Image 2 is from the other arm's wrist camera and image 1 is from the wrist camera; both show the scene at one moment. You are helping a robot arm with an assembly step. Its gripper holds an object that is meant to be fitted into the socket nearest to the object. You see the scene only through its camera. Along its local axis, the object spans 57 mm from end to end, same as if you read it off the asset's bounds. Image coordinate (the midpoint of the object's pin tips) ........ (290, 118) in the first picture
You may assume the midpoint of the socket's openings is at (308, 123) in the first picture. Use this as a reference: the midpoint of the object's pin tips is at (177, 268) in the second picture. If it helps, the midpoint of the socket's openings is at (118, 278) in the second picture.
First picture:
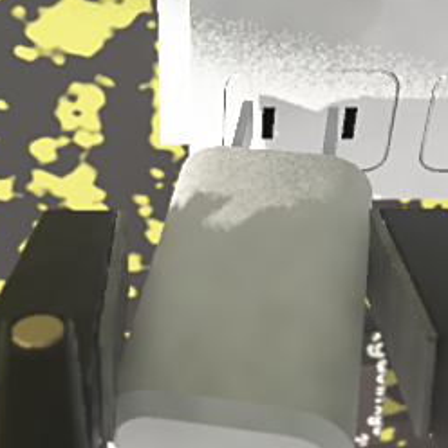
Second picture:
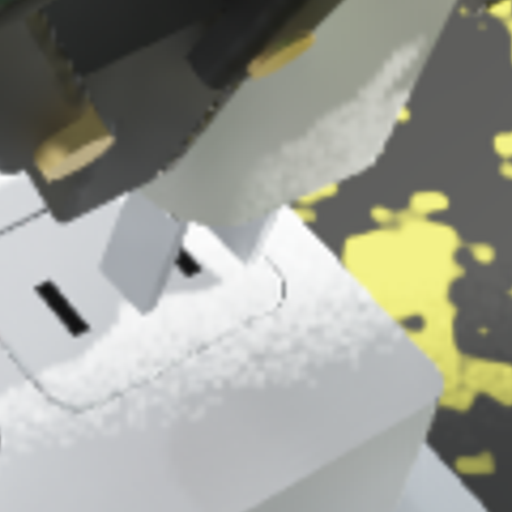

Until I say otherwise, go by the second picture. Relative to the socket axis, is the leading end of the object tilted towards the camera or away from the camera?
Towards

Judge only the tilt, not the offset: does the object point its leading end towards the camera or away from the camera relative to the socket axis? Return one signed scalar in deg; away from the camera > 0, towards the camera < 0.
-7

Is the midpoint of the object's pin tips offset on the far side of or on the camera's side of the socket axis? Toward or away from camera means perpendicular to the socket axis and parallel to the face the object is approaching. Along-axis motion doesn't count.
Camera's side

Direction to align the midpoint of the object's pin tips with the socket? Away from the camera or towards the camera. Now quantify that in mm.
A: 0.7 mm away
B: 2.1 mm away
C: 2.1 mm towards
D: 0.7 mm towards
A

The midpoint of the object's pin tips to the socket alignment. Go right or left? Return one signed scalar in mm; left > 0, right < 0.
5.2

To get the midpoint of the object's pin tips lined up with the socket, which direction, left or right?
Left

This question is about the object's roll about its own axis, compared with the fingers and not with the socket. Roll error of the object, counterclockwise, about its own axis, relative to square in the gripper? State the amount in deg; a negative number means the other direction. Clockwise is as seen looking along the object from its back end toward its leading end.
4

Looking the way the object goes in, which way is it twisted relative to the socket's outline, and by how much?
Counterclockwise, 4°

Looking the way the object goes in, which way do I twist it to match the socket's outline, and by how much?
Clockwise, 4°

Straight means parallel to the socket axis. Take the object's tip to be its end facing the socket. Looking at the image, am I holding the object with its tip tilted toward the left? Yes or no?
Yes
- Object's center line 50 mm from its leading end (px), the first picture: (236, 405)
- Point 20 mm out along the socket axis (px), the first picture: (323, 217)
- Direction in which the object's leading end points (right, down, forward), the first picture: [0.18, -0.57, 0.80]
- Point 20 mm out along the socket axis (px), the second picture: (135, 133)
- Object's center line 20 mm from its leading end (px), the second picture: (245, 107)
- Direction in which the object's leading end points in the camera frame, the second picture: [-0.20, 0.62, 0.76]
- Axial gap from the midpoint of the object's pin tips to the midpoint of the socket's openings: 3.5 mm
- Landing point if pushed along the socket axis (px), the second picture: (173, 291)
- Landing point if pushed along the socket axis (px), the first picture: (288, 103)

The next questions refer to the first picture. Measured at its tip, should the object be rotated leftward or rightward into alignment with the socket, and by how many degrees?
Leftward, 11°

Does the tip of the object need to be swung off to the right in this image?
No.
